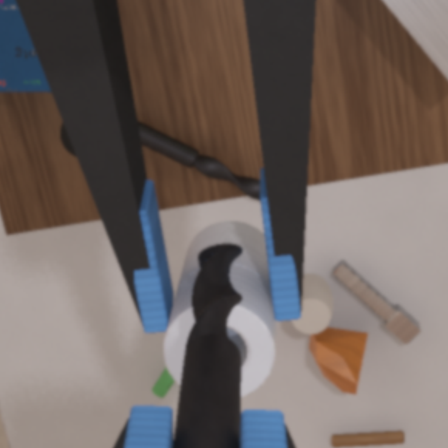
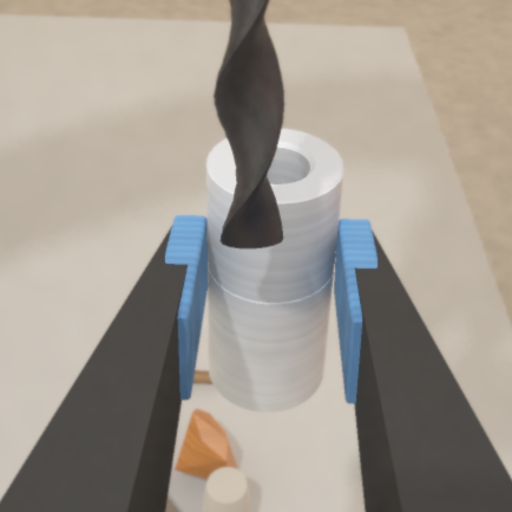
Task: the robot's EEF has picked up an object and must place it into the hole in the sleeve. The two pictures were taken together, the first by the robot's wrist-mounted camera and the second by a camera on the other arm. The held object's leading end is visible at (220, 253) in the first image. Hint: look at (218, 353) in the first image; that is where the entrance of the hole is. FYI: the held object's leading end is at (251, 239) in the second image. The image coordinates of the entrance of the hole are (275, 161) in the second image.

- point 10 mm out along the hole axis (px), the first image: (215, 375)
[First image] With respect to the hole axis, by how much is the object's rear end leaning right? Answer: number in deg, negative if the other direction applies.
2.1
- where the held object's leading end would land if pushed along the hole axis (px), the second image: (251, 244)
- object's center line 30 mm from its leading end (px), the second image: (248, 59)
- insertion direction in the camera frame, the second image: [-0.04, 0.85, 0.52]
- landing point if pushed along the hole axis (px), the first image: (220, 251)
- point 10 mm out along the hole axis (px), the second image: (277, 112)
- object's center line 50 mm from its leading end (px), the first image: (212, 366)
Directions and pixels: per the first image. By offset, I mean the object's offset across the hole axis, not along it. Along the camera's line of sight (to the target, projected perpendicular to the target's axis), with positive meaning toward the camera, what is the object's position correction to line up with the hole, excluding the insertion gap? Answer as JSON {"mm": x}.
{"mm": -24}
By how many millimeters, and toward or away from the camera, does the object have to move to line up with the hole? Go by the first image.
24 mm away from the camera.
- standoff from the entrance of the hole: 1 mm
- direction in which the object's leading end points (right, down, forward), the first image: [0.04, -0.42, 0.91]
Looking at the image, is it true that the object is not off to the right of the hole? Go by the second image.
Yes
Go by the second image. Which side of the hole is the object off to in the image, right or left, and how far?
Left, 3 mm
